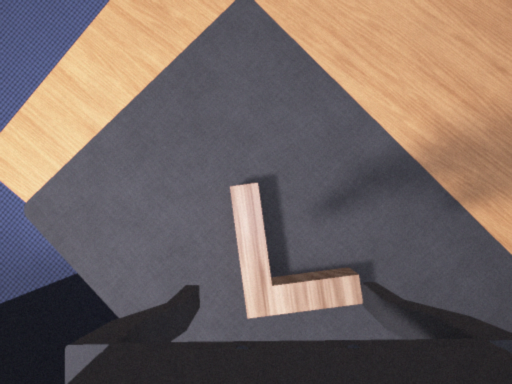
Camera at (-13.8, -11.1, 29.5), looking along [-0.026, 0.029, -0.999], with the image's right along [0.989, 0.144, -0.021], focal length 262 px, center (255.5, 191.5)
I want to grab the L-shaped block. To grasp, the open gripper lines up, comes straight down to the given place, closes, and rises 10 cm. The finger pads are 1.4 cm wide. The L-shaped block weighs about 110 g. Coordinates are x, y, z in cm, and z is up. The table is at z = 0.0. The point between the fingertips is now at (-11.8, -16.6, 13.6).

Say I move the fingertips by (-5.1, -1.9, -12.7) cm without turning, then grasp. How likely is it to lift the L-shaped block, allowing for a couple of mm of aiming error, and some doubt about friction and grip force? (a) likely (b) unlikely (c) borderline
c
